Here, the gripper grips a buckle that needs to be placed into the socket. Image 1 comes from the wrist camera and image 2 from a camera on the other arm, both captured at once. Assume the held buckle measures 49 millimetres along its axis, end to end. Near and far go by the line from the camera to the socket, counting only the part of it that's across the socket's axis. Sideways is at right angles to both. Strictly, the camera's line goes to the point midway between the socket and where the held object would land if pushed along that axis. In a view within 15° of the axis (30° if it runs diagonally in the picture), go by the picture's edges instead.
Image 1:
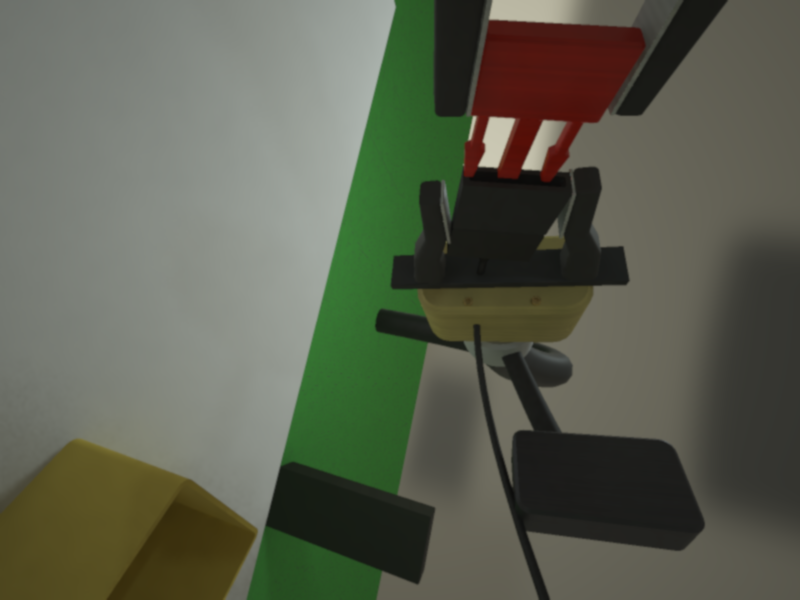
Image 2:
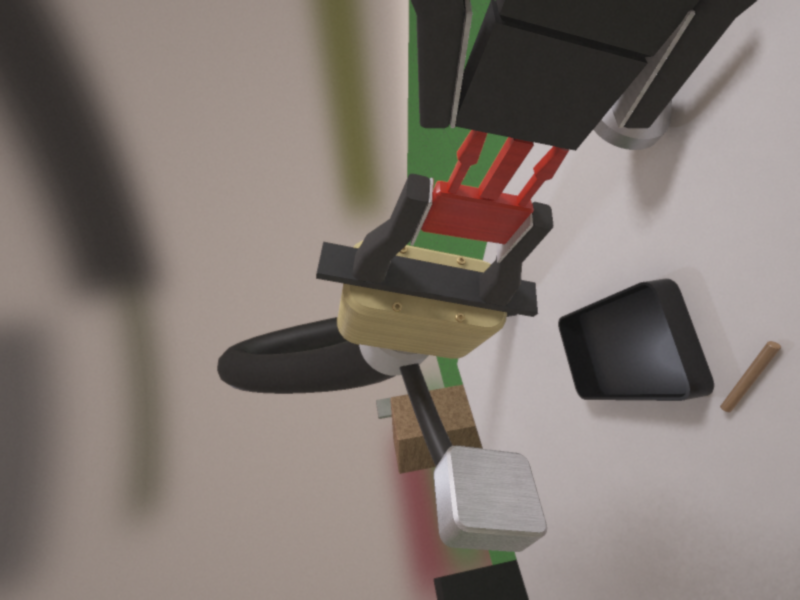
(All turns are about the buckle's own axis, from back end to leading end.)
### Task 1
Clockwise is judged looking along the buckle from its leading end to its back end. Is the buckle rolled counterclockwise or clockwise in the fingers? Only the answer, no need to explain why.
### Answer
Counterclockwise
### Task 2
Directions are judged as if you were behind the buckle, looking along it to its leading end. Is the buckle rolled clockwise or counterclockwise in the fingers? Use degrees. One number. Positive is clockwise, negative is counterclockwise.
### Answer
4.1
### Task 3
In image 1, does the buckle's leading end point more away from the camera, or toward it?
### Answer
Away
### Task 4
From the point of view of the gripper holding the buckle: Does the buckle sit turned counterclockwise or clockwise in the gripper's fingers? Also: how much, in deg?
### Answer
4.1° clockwise
